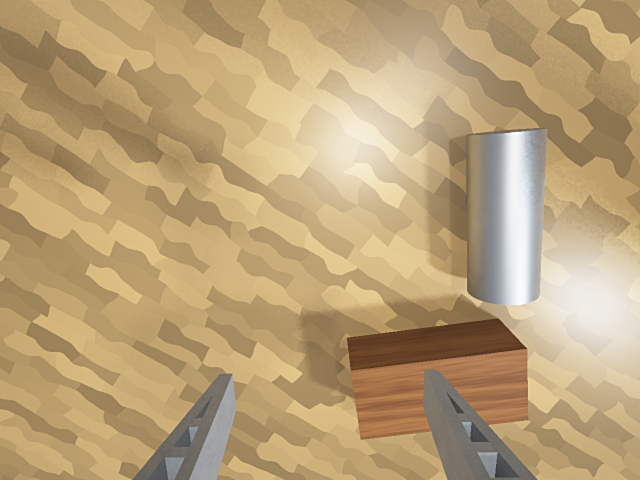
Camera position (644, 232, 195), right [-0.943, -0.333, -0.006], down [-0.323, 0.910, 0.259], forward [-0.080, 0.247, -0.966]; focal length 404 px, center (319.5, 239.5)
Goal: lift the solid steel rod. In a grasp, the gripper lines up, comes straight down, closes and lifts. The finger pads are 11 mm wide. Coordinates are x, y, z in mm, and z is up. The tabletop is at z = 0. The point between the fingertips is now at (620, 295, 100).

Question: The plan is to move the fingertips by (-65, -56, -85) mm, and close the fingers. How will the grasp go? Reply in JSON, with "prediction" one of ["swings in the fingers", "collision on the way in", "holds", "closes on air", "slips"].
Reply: {"prediction": "holds"}
